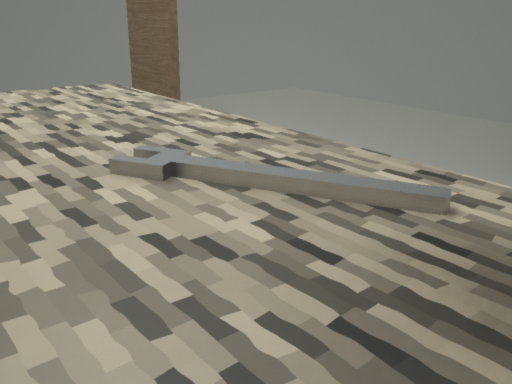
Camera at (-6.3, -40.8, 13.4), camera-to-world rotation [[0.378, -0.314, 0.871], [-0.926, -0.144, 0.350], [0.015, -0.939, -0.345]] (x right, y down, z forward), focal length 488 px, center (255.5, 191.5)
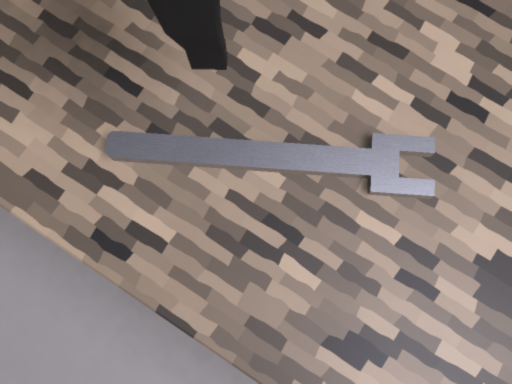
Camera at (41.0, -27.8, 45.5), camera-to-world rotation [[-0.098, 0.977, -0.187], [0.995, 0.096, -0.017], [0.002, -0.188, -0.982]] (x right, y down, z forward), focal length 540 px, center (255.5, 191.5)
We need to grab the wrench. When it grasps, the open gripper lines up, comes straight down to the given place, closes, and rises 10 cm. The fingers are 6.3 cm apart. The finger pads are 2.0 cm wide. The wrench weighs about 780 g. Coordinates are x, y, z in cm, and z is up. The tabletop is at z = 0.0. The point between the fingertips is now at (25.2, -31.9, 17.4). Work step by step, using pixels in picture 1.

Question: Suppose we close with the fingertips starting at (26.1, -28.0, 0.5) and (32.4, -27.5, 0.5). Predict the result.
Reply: Open fingertips: (258, 193) and (279, 169)
Their height above the table: 0.5 cm
Way in: clear.
The fingers overlap it by 0.9 cm from their tips.
Width at the pads: 2.3 cm
Once gripped, the pads press on it head-on.
Weight: about 780 g
Center of mass: (255, 175), 1.3 cm horizontally from the middle of where it's gripped
The pads can hold that.
Answer: It's held firmly, and lifts cleanly.
